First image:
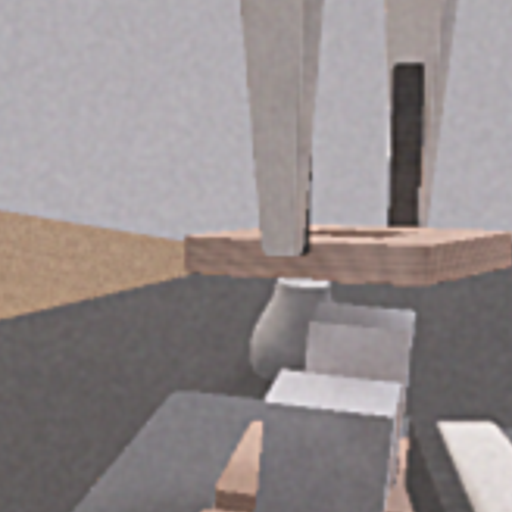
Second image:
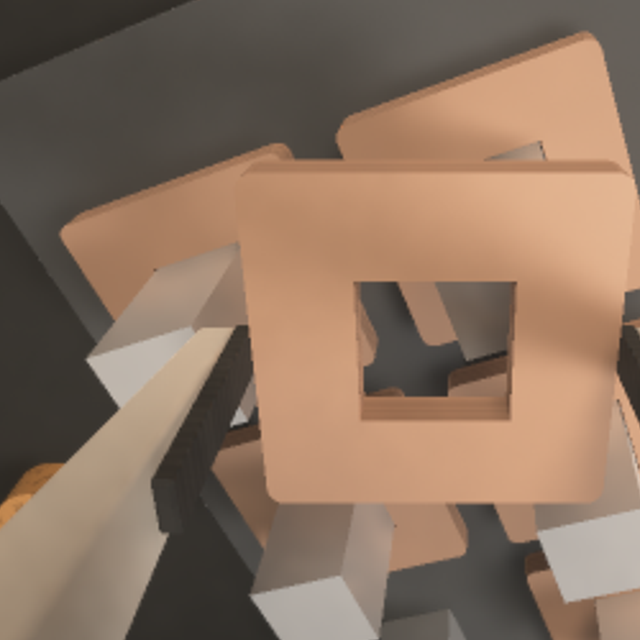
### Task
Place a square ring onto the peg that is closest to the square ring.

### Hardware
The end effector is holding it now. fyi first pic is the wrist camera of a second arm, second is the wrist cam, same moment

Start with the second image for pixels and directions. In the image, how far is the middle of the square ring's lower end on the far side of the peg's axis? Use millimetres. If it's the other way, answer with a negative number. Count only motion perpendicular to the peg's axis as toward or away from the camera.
0.9

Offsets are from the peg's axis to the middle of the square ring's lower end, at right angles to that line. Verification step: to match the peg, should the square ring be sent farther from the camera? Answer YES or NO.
NO

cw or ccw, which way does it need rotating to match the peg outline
ccw

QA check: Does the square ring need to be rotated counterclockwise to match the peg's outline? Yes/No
Yes

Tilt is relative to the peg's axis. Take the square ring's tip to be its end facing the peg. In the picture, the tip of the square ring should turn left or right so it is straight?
right

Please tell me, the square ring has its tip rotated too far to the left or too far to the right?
Too far to the left.

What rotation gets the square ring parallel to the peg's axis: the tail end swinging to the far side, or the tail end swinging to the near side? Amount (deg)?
6° to the far side

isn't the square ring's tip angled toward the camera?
no

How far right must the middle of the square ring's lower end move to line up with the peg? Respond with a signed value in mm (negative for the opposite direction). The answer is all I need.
10.9

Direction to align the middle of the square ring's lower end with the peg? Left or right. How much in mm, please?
10.9 mm right
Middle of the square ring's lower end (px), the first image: [352, 269]
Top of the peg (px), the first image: [364, 316]
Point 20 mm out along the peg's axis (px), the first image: [374, 222]
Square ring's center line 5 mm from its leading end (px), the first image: [352, 244]
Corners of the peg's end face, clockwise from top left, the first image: [320, 301], [415, 311], [411, 332], [309, 321]
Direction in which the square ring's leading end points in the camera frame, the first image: [0.00, 0.98, 0.21]
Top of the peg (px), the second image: [507, 291]
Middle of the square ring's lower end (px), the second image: [435, 332]
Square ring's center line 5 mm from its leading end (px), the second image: [435, 347]
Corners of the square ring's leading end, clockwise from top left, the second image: [244, 159], [625, 159], [593, 475], [277, 475]
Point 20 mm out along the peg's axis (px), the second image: [511, 359]
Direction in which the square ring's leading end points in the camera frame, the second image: [0.00, -0.42, 0.91]
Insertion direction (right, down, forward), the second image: [0.05, -0.52, 0.86]
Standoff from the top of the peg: 11.7 mm
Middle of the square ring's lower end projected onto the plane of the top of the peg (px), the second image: [438, 294]
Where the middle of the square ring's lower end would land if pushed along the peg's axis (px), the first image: [346, 325]
